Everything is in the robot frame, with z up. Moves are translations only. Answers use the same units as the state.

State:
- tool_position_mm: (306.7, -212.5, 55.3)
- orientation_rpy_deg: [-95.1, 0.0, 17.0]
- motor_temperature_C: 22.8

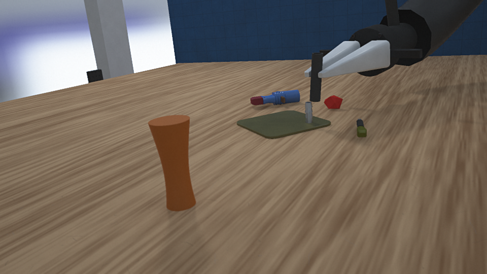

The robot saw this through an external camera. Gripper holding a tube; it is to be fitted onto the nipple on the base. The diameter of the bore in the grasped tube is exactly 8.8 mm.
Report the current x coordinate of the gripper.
306.7 mm
